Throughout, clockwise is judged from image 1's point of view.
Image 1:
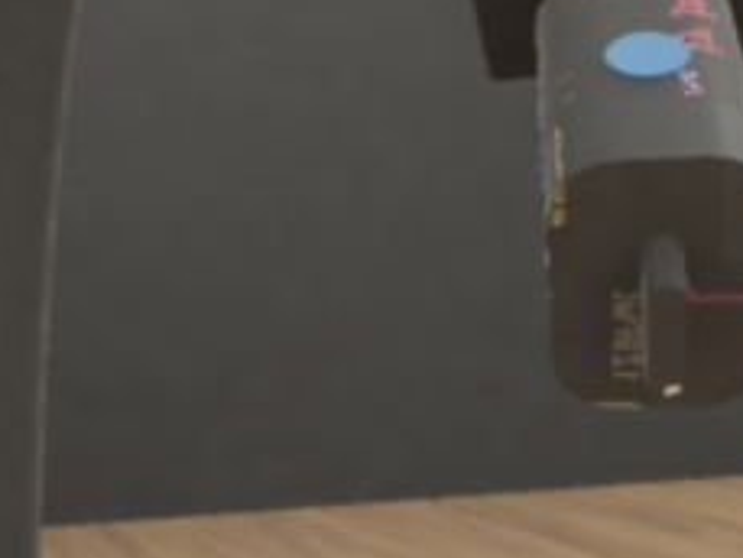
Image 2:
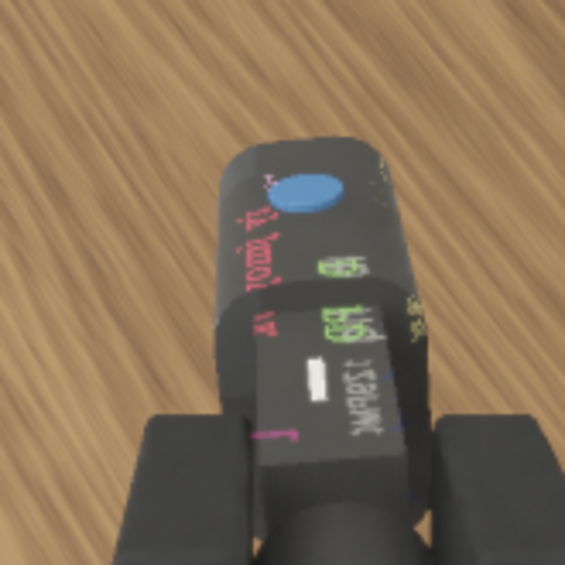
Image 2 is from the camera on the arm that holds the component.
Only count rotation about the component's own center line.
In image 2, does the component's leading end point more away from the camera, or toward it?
Away

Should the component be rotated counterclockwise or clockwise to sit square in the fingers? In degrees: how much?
5 degrees counterclockwise
